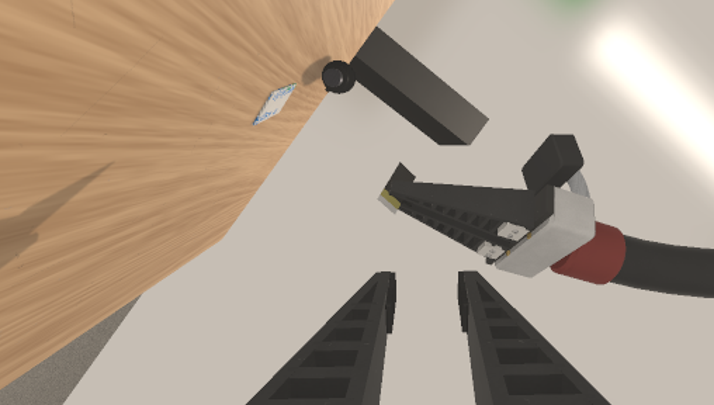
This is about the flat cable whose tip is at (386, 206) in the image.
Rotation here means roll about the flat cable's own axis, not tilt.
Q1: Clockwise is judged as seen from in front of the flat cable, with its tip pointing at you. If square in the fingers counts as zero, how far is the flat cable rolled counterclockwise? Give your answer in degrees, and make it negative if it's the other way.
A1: -24.6

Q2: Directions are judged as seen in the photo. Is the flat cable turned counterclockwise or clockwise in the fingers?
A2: clockwise
